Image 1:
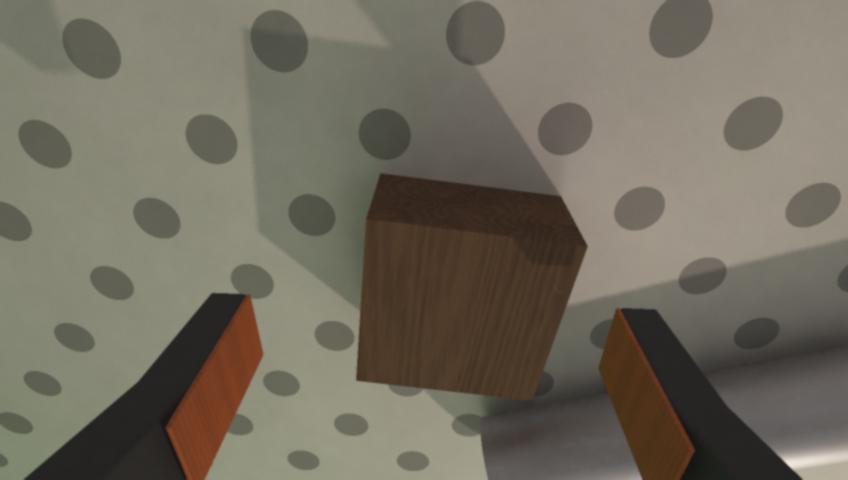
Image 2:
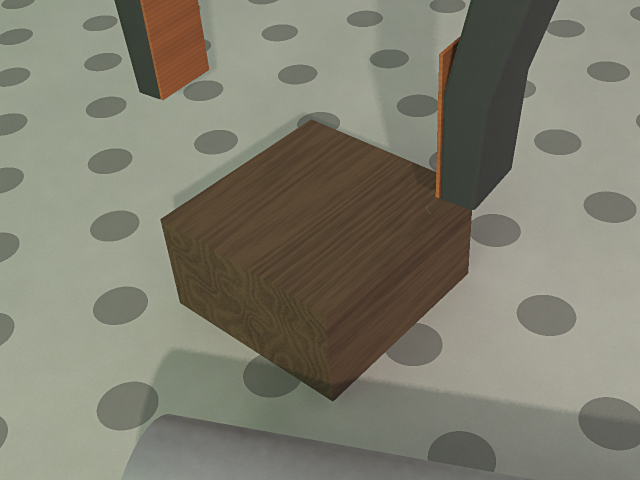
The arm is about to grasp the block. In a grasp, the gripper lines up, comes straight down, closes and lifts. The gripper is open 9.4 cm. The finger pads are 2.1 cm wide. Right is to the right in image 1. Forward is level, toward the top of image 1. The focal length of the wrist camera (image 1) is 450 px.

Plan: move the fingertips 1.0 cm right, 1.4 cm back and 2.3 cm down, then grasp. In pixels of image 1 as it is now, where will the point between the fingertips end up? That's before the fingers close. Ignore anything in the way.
(461, 316)

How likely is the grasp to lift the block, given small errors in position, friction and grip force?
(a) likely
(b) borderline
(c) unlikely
a
